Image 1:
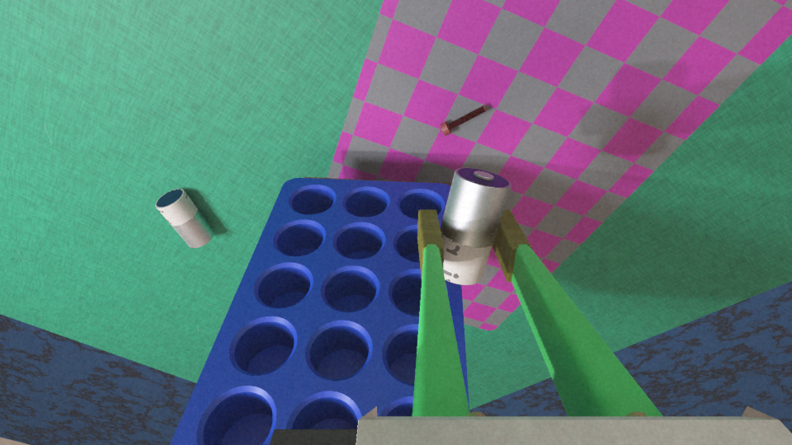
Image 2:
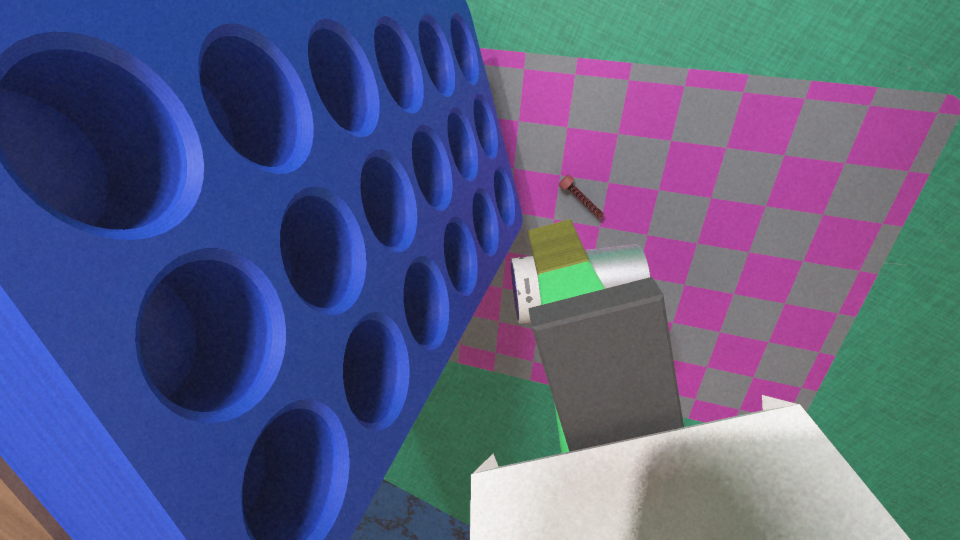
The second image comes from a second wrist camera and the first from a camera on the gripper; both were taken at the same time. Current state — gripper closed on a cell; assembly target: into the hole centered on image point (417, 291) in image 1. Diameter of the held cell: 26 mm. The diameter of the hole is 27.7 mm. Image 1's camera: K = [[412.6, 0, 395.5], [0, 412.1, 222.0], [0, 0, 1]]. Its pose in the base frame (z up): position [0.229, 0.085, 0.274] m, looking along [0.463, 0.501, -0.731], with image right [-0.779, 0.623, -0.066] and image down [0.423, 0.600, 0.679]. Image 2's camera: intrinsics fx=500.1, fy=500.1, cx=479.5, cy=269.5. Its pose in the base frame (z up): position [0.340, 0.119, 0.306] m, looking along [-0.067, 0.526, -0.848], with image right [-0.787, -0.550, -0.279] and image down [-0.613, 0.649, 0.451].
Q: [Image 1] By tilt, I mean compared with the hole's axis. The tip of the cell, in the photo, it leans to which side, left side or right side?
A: left

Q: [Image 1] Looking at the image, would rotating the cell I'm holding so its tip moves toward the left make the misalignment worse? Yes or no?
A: Yes

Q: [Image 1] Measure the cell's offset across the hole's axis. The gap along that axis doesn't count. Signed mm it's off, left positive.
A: -18.3 mm

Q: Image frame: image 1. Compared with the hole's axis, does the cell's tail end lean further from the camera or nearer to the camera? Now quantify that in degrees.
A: further, 20 degrees
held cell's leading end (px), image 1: x=456, y=270
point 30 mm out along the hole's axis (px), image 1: x=420, y=252
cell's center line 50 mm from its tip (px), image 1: x=483, y=176
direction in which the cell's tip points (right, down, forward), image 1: [-0.19, 0.89, 0.41]
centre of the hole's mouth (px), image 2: x=461, y=256
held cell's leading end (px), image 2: x=514, y=291
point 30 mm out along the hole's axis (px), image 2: x=535, y=245
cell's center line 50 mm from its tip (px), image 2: x=640, y=276
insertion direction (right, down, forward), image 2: [-0.92, 0.12, 0.37]
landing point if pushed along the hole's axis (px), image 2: x=475, y=295
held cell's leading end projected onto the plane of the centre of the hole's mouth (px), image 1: x=452, y=291

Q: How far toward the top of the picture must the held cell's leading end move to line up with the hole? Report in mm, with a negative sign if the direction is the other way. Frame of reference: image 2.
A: 16.3

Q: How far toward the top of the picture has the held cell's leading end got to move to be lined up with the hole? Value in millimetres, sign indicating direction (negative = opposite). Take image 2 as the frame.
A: 16.3
